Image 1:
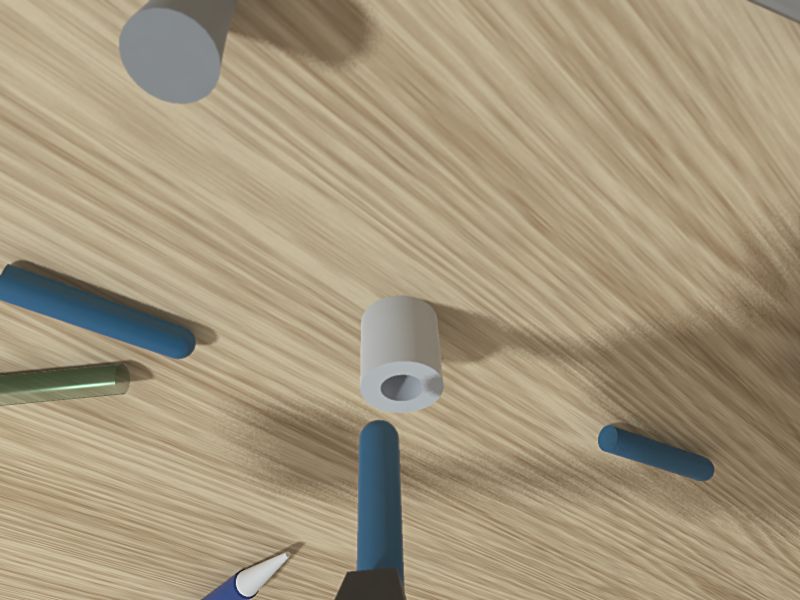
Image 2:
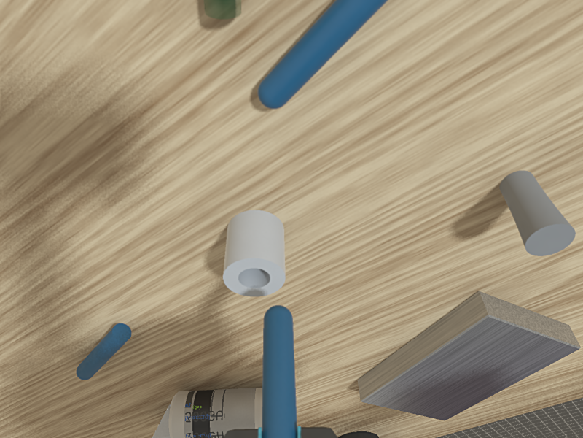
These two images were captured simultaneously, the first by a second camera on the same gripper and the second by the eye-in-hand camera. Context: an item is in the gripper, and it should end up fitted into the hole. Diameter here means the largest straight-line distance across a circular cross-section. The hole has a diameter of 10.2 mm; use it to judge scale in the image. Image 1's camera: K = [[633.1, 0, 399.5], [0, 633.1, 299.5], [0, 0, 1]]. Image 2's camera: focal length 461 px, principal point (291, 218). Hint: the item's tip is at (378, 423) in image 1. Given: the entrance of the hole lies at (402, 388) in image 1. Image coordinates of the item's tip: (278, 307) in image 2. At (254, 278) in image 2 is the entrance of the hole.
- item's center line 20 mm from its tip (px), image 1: (379, 512)
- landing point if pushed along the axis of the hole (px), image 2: (277, 269)
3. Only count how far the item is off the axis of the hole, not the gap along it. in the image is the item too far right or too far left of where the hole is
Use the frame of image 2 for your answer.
too far right
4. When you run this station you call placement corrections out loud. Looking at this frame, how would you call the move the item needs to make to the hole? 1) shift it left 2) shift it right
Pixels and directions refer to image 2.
1
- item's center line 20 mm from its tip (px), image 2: (278, 372)
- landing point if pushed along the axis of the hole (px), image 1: (378, 370)
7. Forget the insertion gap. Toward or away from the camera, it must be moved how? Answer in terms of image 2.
Away from the camera
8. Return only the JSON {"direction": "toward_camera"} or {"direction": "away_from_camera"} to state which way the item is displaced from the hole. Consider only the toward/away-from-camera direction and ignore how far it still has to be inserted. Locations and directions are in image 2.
{"direction": "toward_camera"}
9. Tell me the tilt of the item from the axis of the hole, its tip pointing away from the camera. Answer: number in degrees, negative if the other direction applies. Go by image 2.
0
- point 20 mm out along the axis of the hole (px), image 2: (252, 333)
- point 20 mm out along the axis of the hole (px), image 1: (405, 463)
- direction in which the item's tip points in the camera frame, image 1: [-0.03, -0.70, 0.71]
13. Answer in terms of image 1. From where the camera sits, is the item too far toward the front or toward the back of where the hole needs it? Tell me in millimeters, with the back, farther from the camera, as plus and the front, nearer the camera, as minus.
-7 mm
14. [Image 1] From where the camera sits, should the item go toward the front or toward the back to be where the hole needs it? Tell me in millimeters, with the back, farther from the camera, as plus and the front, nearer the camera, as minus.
+7 mm
